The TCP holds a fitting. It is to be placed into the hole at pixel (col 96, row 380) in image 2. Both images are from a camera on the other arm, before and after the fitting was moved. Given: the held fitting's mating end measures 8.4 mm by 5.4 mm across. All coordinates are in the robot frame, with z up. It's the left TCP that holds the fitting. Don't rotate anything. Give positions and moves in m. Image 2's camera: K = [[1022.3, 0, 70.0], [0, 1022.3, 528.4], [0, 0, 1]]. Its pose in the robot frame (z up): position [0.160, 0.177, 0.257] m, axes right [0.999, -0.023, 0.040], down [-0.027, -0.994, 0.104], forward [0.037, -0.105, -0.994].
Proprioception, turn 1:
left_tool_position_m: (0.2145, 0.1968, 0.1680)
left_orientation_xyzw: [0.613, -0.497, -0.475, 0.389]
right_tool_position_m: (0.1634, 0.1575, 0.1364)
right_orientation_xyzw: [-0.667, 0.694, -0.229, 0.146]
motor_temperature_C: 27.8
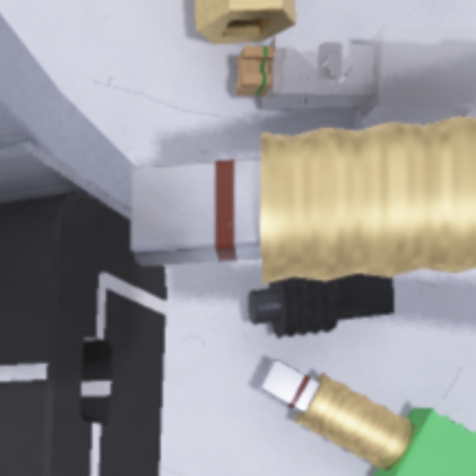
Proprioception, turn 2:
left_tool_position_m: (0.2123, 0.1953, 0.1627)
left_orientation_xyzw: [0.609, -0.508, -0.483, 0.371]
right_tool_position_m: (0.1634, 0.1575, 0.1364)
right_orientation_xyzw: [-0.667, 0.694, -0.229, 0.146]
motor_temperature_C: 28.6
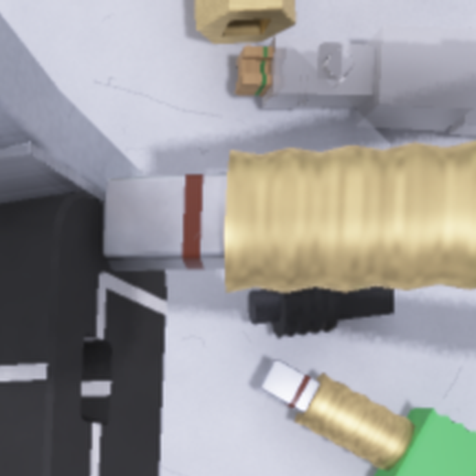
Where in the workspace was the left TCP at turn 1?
(0.2145, 0.1968, 0.1680)
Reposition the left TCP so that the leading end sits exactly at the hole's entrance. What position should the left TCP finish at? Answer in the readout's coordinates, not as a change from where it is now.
(0.2106, 0.1795, 0.1634)
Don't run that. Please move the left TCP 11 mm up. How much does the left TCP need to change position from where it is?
(0.0000, 0.0000, 0.0110)
